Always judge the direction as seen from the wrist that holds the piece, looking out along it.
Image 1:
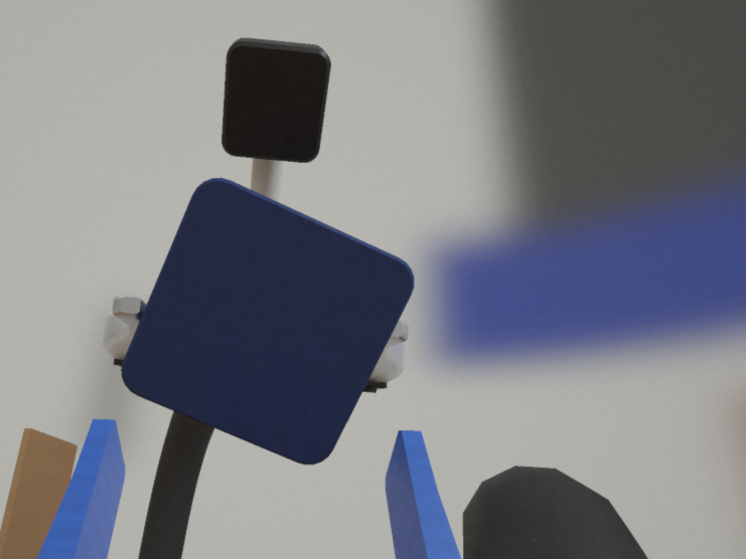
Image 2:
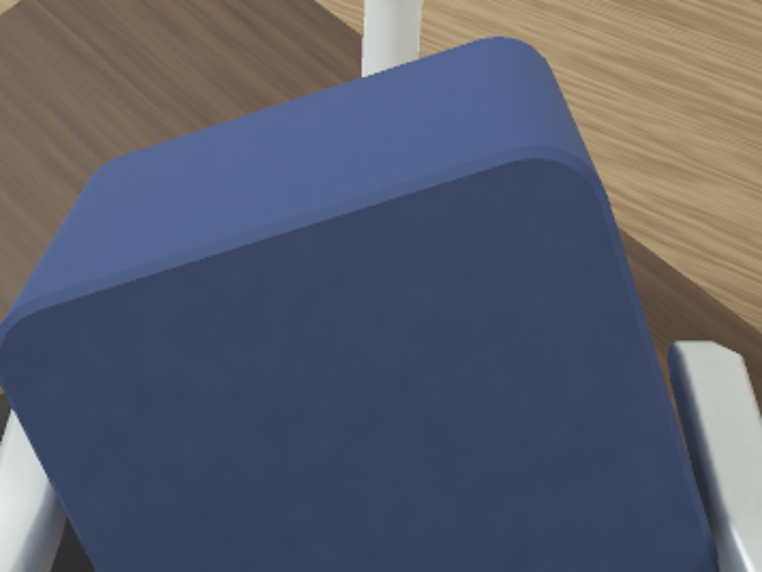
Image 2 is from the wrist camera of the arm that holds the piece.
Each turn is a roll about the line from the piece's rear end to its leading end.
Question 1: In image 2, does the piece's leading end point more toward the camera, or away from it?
Away
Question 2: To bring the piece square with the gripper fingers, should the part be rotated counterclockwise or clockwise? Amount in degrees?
19° clockwise
